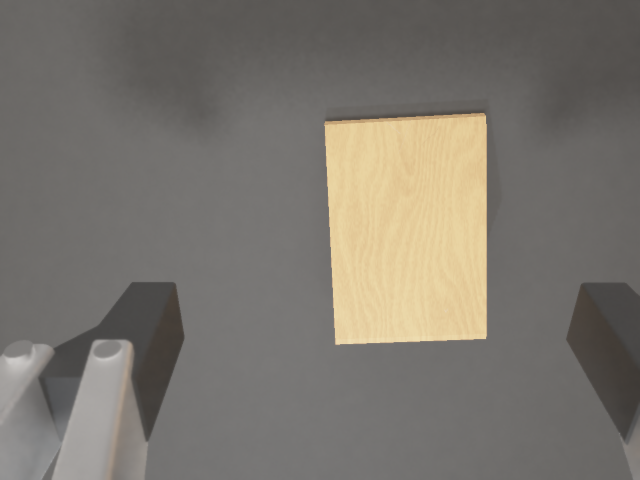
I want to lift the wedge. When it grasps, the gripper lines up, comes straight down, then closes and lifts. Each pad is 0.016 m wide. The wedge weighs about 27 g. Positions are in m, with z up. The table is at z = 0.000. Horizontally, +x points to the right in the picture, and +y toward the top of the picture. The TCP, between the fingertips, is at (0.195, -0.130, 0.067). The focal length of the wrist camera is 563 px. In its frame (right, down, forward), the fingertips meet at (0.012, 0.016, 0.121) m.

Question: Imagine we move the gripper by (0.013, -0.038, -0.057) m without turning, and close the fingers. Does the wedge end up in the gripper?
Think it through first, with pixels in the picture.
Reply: Open fingertips: (272, 299) and (523, 299)
Their height above the table: 0.010 m
Way in: clear.
The fingers overlap it by 0.016 m from their tips.
Width at the pads: 0.046 m
Once gripped, the pads press on it head-on.
Weight: about 27 g
Center of mass: (405, 249), 0.020 m horizontally from the middle of where it's gripped
The pads can hold that.
Answer: Yes.
